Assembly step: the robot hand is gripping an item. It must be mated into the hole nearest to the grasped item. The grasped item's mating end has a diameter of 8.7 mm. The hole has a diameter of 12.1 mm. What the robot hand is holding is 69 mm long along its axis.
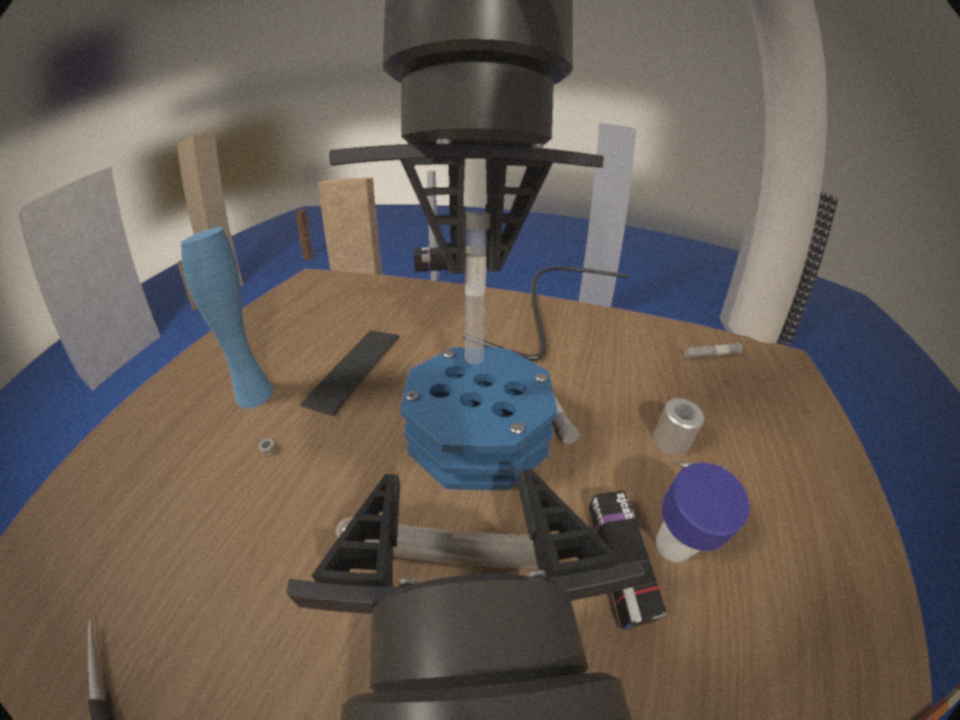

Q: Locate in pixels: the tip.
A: (474, 360)
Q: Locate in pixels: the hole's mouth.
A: (471, 399)
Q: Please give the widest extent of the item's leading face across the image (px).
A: 16 px
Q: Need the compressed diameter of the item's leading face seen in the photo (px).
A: 8 px
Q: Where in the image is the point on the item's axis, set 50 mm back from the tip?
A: (475, 257)
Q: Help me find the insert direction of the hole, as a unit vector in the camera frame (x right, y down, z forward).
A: [-0.01, 0.82, 0.58]
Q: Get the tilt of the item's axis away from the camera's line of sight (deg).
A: 60.2°
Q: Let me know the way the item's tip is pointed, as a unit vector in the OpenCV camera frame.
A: [-0.01, 0.87, 0.50]
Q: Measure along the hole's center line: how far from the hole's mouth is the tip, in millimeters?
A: 21.8 mm
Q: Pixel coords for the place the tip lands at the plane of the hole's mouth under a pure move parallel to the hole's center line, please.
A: (474, 394)
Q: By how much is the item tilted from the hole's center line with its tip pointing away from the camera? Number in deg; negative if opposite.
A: -5.5
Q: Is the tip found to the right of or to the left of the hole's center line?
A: right
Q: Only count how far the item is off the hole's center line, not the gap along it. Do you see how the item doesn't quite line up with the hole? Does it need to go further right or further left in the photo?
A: It needs to go further left.
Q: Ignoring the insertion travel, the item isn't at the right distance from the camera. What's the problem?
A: It's too far from the camera.
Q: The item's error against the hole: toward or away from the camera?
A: Away
